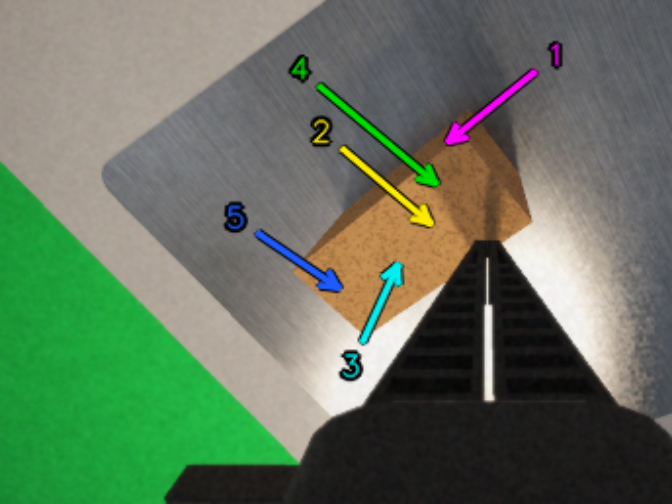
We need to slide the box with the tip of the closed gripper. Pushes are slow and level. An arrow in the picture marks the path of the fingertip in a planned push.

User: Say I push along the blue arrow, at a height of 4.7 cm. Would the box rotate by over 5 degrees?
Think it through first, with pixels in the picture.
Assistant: The push goes from [258, 234] to [337, 287].
In the picture, it goes mostly right.
The center of mass is at [420, 216]. Projected to the push's height, it's at [412, 237].
The push's line passes below the center of mass.
Pushing right, below the center of mass, turns it counterclockwise.
Answer: Yes.
